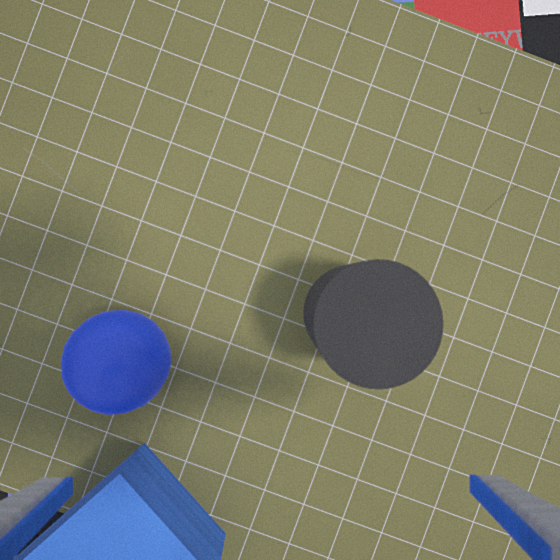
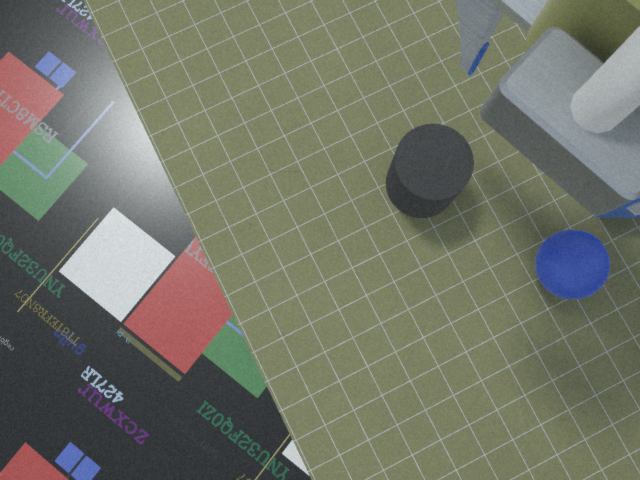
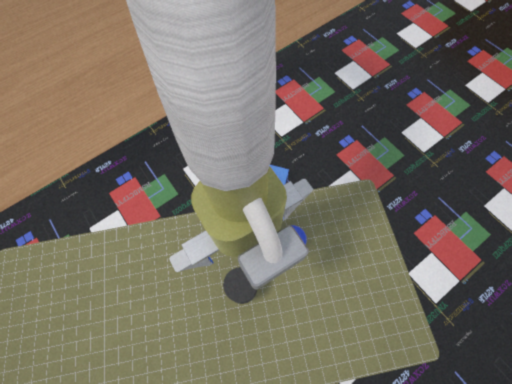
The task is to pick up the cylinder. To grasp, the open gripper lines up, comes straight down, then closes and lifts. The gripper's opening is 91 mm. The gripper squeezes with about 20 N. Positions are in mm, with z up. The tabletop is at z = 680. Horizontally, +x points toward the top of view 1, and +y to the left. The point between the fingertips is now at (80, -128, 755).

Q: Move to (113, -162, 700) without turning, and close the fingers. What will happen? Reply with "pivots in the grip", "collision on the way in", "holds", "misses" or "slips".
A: holds

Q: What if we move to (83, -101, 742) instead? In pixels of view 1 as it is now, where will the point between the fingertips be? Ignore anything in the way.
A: (166, 449)

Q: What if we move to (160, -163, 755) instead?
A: (424, 137)

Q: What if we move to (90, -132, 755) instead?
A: (288, 439)

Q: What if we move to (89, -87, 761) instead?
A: (82, 456)

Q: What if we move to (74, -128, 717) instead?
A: (272, 443)

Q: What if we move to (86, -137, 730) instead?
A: (304, 419)
